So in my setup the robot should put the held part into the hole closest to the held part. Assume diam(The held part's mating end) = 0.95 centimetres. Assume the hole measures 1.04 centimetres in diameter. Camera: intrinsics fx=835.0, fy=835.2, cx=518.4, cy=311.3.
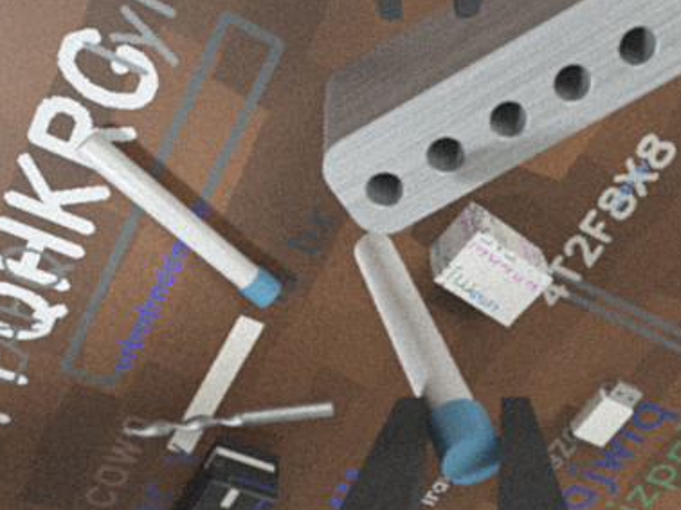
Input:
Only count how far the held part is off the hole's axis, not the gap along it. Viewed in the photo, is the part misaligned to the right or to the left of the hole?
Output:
Left

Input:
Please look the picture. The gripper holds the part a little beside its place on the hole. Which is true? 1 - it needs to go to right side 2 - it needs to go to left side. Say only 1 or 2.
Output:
1

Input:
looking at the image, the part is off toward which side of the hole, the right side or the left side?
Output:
the left side

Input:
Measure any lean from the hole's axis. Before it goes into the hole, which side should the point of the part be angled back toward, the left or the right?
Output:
It should be angled back toward the right.

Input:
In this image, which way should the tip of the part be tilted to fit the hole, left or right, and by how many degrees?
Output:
Right, 11 degrees

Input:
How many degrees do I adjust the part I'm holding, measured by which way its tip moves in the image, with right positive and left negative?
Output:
11°
